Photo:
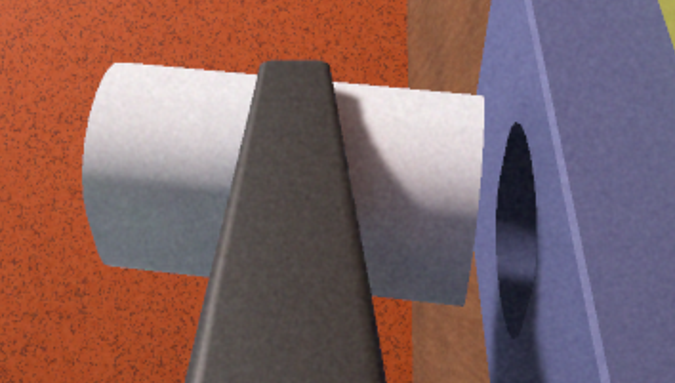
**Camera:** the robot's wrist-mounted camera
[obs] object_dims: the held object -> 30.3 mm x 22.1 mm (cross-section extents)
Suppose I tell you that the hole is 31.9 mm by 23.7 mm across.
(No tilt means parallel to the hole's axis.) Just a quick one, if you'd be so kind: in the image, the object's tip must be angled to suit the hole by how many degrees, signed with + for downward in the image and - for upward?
-6.0°

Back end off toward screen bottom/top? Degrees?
Toward screen top, 6.0°

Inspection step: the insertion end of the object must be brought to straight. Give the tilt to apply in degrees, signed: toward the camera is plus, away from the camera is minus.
-5.2°

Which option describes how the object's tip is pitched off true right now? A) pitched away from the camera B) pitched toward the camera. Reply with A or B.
B

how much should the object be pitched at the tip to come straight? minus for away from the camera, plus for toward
-5.2°

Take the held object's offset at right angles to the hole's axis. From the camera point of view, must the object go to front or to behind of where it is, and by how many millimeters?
To behind, 4.7 mm

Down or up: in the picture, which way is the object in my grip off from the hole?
up

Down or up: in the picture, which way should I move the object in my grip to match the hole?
down

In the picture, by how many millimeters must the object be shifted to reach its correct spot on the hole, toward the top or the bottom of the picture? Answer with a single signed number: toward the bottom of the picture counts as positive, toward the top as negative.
+3.8 mm
